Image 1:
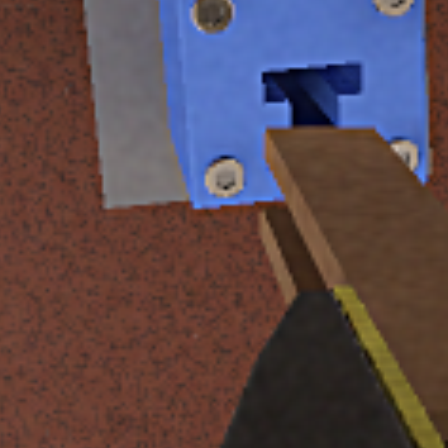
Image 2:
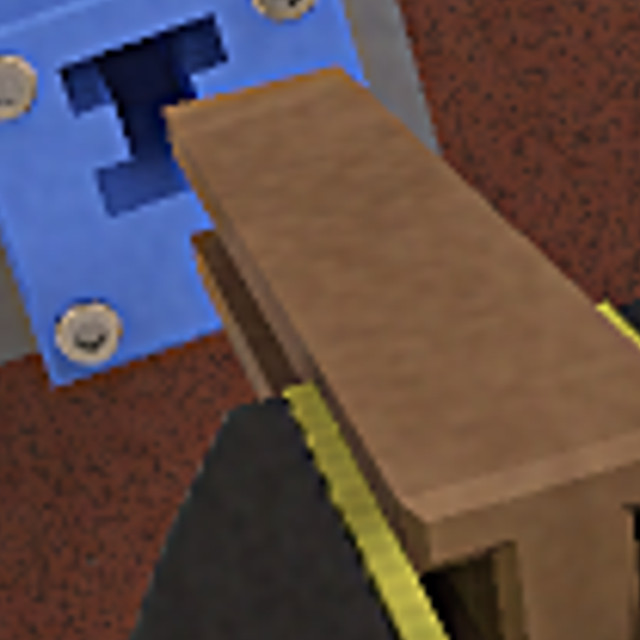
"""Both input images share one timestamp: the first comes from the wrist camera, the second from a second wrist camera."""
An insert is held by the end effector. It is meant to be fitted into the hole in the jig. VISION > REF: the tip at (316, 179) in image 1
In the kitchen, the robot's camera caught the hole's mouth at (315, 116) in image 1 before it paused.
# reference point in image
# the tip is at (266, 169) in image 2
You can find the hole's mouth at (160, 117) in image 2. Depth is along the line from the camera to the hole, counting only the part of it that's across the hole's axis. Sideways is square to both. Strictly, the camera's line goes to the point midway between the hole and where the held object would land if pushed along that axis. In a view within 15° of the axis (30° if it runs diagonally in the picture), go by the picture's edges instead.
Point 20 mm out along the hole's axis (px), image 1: (341, 149)
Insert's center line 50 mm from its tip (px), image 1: (407, 333)
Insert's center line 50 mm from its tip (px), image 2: (425, 390)
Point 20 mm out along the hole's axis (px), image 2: (189, 172)
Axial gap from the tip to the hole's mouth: 29.4 mm
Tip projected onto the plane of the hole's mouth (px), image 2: (212, 87)
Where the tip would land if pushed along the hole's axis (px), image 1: (280, 126)
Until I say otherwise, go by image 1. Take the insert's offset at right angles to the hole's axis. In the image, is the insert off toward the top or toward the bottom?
Bottom
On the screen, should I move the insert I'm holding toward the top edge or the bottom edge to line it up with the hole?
top
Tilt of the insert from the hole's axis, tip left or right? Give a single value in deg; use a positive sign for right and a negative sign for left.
+1
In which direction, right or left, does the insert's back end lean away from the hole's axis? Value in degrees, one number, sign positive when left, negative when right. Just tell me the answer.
+1
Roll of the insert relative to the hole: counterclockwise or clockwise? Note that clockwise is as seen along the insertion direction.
Clockwise
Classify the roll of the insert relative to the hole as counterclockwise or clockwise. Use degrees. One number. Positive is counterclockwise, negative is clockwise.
-6
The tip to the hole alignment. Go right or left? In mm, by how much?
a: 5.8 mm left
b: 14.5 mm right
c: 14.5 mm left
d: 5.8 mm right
d
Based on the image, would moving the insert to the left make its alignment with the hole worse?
Yes
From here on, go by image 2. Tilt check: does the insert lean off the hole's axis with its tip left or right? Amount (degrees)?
Left, 1 deg
